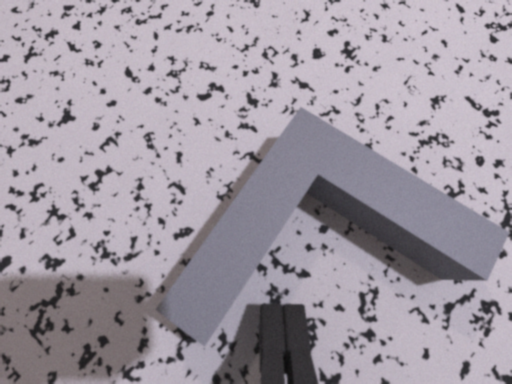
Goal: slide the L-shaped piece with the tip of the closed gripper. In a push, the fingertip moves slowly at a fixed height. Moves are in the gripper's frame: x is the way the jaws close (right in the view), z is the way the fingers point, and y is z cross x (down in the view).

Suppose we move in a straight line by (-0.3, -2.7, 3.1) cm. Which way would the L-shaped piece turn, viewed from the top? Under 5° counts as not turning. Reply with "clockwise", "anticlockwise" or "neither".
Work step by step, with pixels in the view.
The push goes from (281, 316) to (273, 208).
In the view, it goes mostly up.
The center of mass is at (316, 216). Projected to the push's height, it's at (313, 219).
The push's line passes left of the center of mass.
Pushing up, left of the center of mass, turns it clockwise.
Answer: clockwise

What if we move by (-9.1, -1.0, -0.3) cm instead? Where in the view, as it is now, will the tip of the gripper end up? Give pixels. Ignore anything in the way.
(18, 300)

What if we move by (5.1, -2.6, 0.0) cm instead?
(441, 270)

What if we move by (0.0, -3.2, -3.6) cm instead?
(302, 367)
